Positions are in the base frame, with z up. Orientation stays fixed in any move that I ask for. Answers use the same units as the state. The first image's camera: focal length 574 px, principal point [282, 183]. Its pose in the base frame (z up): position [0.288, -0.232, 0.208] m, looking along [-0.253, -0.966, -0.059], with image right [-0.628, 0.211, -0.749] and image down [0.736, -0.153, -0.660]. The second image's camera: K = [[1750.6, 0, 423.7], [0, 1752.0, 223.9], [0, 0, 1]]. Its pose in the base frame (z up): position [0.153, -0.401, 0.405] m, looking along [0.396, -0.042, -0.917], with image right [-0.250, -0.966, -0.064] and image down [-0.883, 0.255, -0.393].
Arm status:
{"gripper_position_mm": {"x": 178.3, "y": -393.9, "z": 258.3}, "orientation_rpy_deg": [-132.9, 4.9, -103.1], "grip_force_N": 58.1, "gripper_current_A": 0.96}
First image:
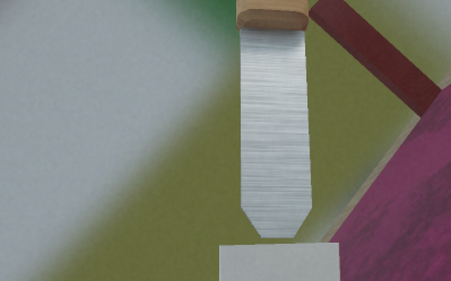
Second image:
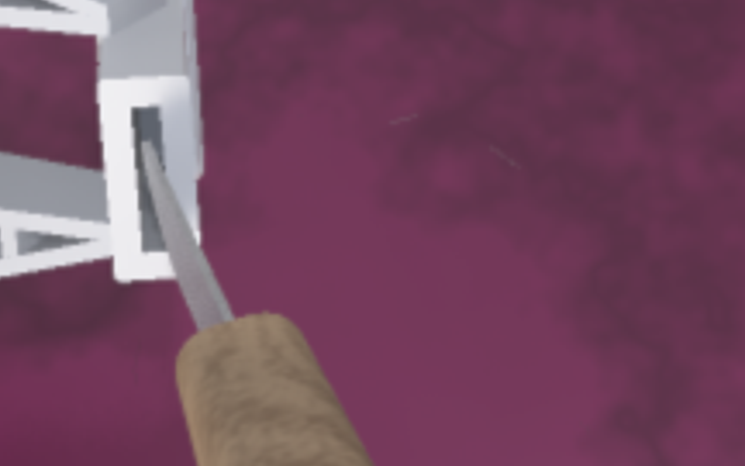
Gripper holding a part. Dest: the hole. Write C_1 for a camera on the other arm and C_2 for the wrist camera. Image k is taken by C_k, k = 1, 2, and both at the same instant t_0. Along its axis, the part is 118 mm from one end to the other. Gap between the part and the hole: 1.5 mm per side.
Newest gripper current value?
0.96 A
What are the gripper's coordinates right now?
{"x": 178.3, "y": -393.9, "z": 258.3}
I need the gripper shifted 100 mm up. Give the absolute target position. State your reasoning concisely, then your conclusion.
Now at {"x": 178.3, "y": -393.9, "z": 258.3}
Move by {"x": 0.0, "y": 0.0, "z": 100.0}
x: 178.3 + 0.0 = 178.3
y: -393.9 + 0.0 = -393.9
z: 258.3 + 100.0 = 358.3
Final answer: {"x": 178.3, "y": -393.9, "z": 358.3}
